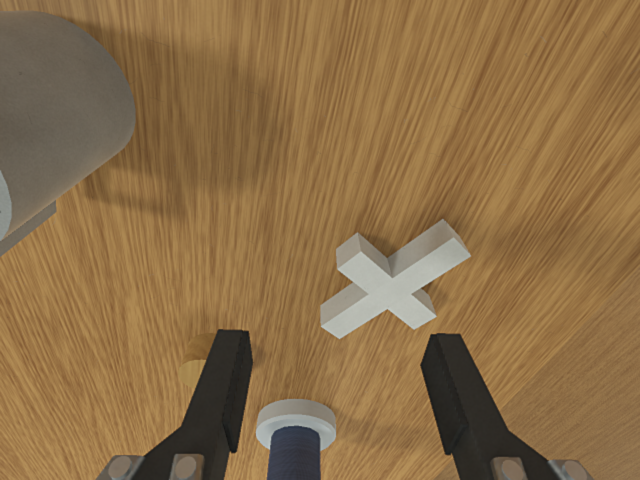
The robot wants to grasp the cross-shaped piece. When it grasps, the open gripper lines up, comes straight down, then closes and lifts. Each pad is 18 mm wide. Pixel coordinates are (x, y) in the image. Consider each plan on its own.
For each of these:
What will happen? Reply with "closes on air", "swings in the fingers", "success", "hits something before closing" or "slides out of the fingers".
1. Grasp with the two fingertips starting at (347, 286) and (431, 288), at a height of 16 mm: success
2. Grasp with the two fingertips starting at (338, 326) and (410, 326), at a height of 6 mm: hits something before closing
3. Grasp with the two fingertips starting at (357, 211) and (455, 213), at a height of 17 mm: closes on air
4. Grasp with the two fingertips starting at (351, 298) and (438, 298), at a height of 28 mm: closes on air
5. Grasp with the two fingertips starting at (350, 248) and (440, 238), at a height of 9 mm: hits something before closing
